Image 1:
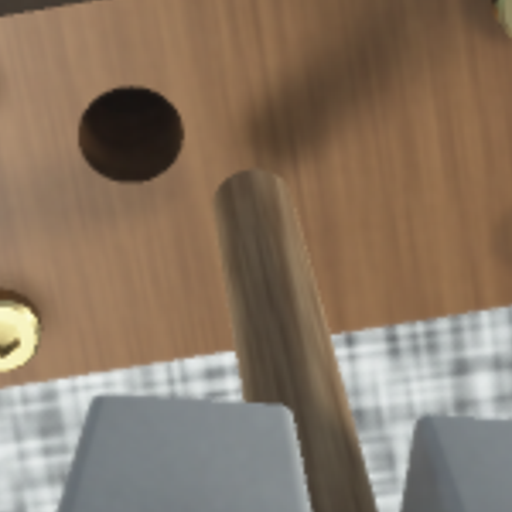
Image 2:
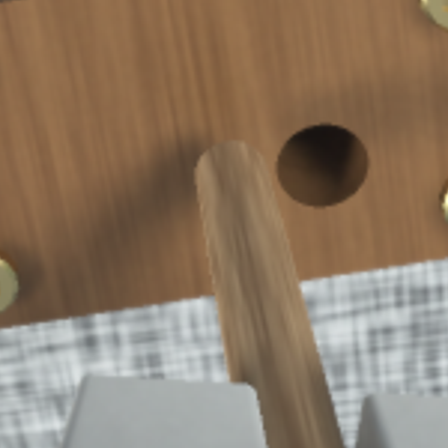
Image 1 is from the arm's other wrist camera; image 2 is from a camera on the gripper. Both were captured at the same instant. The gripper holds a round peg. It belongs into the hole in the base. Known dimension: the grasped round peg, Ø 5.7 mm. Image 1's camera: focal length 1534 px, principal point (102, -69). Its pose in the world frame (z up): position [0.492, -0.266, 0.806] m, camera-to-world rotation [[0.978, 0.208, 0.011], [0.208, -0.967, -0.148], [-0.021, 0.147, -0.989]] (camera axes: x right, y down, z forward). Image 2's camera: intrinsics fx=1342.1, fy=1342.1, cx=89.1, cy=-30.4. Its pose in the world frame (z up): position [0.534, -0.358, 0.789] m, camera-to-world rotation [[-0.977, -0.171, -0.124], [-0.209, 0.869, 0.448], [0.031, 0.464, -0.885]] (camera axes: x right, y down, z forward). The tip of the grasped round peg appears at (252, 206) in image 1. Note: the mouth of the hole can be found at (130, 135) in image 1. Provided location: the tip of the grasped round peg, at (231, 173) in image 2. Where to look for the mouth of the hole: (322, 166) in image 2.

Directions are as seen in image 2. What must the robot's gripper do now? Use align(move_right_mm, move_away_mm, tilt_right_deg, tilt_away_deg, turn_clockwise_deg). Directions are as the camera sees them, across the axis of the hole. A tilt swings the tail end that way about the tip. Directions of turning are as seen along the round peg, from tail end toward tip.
align(7.2, 4.9, 0, 1, 0)
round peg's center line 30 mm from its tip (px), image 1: (314, 487)
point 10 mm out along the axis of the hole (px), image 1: (134, 198)
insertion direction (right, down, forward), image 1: [-0.01, -0.30, 0.96]
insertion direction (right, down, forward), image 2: [0.00, -0.32, 0.95]
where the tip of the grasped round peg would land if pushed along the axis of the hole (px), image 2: (223, 138)
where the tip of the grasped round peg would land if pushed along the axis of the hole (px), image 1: (244, 166)

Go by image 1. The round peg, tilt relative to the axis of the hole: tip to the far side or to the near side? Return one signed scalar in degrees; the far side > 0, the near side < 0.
-0.9

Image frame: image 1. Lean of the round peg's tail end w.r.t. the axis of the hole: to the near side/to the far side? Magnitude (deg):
far side, 0.9 deg

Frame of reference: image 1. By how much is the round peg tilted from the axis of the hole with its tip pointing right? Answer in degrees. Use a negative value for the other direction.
-0.1
